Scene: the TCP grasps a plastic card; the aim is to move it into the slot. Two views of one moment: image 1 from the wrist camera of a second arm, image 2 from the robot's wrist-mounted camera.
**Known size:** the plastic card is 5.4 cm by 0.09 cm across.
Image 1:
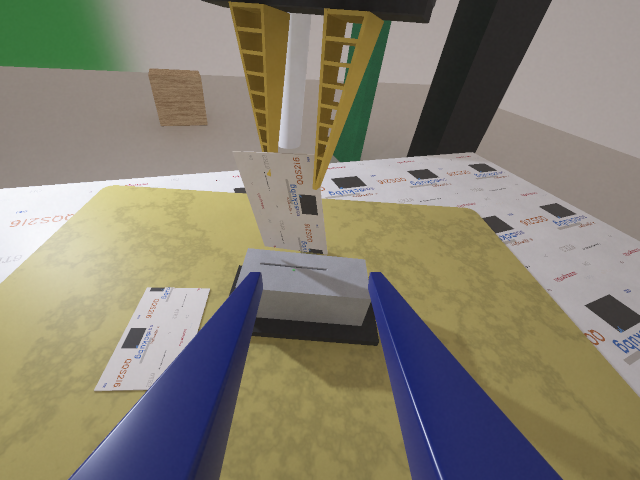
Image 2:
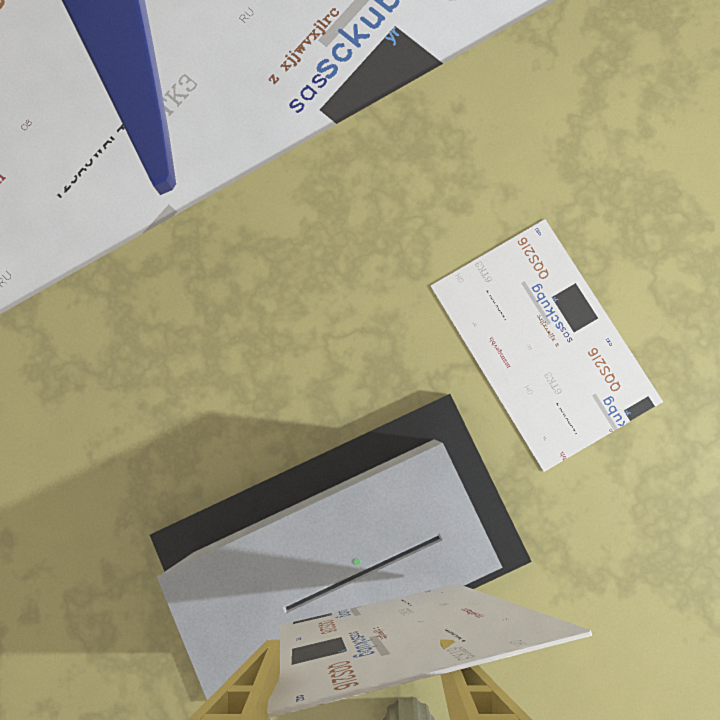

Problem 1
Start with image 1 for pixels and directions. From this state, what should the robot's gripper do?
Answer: Tilt the plastic card's rear end 12.2 deg right and 5.1 deg away from the camera, pivoting on its leading end. Twist it 13.8 deg counterclockwise, as seen from its rear end. Move the plastic card 6.9 mm towards the camera. Then push it straight in.

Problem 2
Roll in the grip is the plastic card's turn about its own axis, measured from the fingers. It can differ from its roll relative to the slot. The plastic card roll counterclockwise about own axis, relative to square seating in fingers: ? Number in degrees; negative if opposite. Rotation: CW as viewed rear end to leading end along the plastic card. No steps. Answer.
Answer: 11.5

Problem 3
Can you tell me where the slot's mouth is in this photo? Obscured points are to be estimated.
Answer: (293, 266)

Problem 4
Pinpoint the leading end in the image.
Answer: (295, 250)

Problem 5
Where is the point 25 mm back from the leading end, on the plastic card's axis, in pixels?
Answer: (290, 227)

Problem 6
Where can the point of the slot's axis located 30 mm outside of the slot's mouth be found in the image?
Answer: (296, 238)

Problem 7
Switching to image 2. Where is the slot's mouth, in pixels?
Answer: (362, 573)

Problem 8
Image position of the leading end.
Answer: (371, 605)

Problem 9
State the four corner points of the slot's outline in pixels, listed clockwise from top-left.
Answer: (287, 606), (435, 537), (437, 540), (289, 609)

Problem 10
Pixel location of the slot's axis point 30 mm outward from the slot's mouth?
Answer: (357, 601)

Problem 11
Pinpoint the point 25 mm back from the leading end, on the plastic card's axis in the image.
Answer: (382, 617)

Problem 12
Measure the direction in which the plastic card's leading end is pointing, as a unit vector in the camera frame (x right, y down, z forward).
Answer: [-0.10, 0.27, 0.96]

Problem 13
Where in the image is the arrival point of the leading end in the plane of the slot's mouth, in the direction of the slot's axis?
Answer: (372, 593)

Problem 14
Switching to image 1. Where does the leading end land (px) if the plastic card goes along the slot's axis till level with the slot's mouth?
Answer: (294, 260)

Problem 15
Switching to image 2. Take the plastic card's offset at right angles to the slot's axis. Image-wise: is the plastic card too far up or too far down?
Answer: Too far down

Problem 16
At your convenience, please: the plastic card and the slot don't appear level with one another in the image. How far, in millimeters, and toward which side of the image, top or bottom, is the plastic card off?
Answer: Toward the bottom, 6.1 mm
